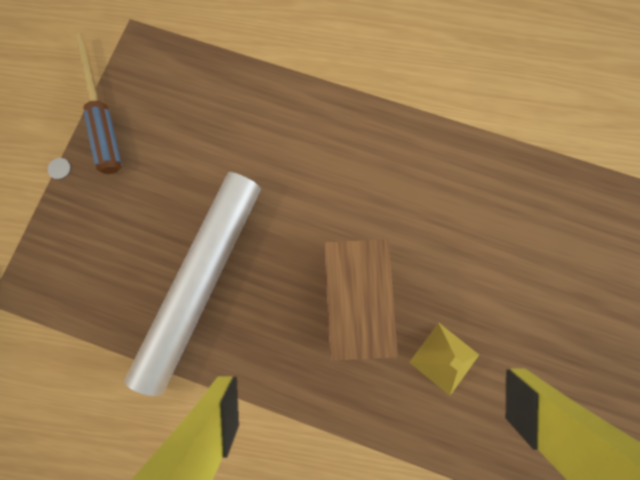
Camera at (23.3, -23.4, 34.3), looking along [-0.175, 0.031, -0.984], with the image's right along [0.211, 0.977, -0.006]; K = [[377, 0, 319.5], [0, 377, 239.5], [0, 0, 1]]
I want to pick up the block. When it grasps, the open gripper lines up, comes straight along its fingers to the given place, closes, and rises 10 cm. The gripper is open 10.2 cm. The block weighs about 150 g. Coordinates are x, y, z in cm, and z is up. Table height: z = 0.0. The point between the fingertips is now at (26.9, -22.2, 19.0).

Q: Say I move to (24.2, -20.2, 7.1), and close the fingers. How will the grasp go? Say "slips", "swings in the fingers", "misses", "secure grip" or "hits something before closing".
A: misses
